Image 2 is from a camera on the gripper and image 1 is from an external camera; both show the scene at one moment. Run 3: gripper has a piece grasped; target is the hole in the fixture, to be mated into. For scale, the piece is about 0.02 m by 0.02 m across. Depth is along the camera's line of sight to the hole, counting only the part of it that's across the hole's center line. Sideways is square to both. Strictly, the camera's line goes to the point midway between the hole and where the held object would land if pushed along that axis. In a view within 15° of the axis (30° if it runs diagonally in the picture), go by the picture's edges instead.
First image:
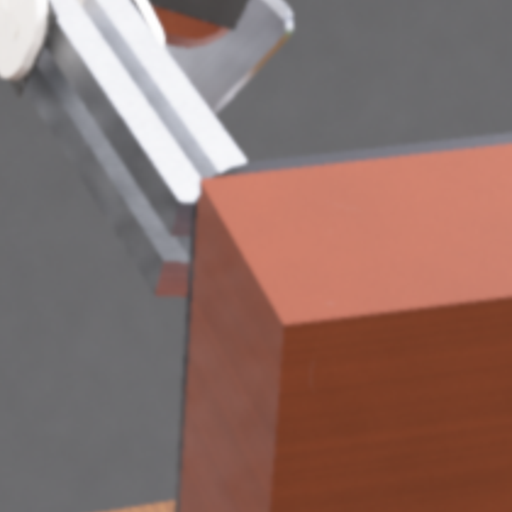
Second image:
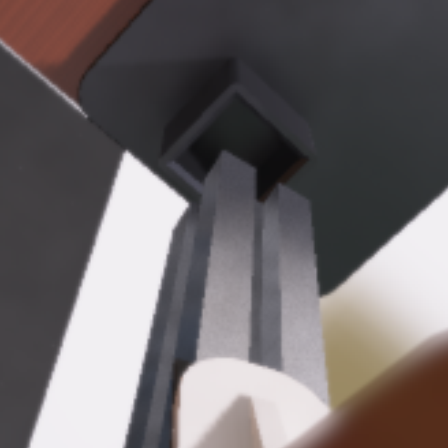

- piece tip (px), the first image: (217, 250)
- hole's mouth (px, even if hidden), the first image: (268, 340)
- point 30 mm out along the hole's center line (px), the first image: (218, 252)
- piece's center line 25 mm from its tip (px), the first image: (173, 187)
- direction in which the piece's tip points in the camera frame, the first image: [0.30, 0.46, -0.84]
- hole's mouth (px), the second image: (238, 161)
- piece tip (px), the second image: (240, 214)
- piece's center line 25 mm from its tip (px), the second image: (236, 272)
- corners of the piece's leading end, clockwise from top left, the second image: (223, 149), (309, 200), (256, 275), (172, 228)
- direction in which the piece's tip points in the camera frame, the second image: [-0.01, -0.46, 0.89]
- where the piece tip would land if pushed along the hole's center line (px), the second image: (238, 161)
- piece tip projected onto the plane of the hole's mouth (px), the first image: (268, 340)
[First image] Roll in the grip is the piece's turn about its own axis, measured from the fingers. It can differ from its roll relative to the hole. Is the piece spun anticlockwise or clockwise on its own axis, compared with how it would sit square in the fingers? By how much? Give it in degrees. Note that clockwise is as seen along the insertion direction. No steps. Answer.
clockwise, 11°
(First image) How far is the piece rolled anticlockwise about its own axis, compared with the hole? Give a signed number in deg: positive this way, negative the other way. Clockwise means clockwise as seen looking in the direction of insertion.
12
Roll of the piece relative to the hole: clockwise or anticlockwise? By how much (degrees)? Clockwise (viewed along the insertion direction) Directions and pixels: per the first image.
anticlockwise, 12°
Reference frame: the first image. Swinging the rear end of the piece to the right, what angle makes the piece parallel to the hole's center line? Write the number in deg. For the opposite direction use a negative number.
3
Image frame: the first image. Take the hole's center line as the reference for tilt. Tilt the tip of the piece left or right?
Left
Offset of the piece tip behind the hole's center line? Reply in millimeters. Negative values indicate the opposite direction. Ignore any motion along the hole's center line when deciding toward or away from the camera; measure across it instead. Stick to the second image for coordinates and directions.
0
